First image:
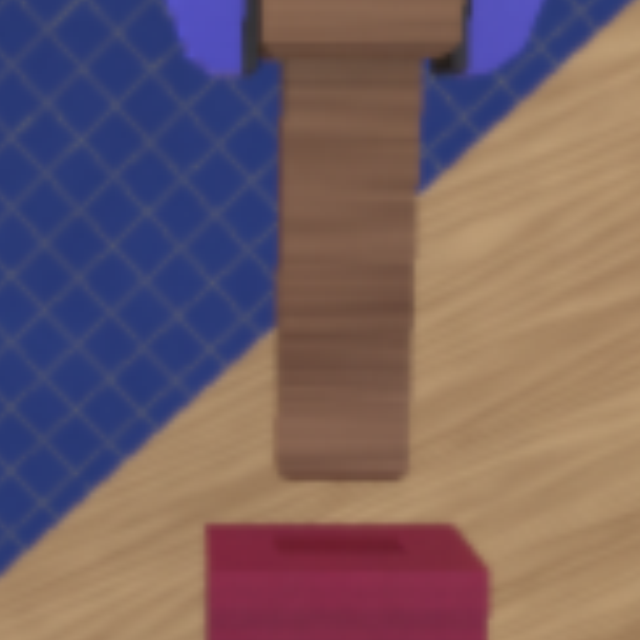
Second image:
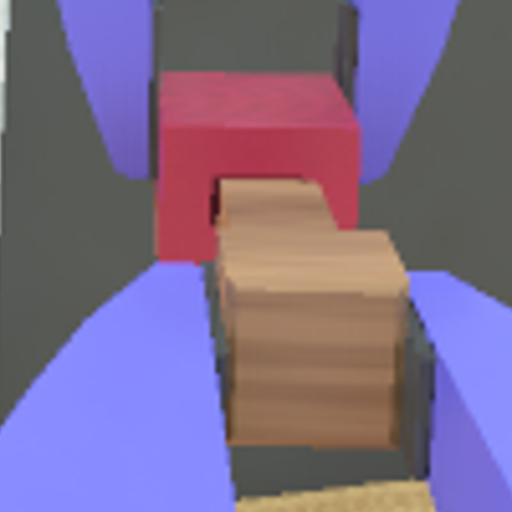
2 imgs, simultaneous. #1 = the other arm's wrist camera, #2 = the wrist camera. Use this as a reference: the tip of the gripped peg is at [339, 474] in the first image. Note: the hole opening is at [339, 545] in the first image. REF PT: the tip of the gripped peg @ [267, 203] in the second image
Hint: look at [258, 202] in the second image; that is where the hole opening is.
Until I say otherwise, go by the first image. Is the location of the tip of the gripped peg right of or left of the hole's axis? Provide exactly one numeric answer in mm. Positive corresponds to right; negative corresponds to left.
0
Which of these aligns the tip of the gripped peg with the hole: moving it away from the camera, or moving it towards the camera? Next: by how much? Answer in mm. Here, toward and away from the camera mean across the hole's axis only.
Away, 2 mm
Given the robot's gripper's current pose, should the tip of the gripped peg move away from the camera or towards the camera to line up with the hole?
Away
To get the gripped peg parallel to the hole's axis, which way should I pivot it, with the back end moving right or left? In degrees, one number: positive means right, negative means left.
0
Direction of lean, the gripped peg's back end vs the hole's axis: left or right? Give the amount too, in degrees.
0°
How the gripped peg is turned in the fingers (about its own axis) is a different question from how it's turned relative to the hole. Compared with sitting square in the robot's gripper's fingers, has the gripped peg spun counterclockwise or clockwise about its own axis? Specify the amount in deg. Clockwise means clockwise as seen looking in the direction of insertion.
0°
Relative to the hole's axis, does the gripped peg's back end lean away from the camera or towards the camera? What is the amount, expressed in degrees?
Towards, 1°
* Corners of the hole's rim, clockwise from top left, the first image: [272, 537], [398, 537], [408, 553], [277, 553]
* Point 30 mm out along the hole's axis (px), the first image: [348, 186]
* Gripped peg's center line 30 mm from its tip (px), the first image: [348, 103]
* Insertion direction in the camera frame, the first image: [0.00, 0.98, 0.22]
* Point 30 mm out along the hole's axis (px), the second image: [281, 291]
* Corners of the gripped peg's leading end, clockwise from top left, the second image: [225, 183], [310, 185], [308, 223], [224, 221]
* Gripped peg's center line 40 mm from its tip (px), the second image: [303, 329]
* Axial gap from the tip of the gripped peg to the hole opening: 6 mm
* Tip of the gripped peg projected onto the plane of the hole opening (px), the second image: [262, 186]
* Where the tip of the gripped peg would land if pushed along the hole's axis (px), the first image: [337, 550]
